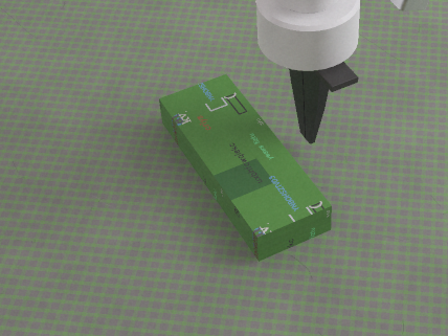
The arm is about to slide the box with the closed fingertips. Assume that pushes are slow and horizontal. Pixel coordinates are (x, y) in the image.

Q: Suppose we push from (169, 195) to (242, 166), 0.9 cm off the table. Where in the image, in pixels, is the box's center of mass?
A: (241, 161)

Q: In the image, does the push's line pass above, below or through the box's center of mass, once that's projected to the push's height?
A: Through it

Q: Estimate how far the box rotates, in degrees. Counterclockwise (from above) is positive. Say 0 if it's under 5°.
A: 0
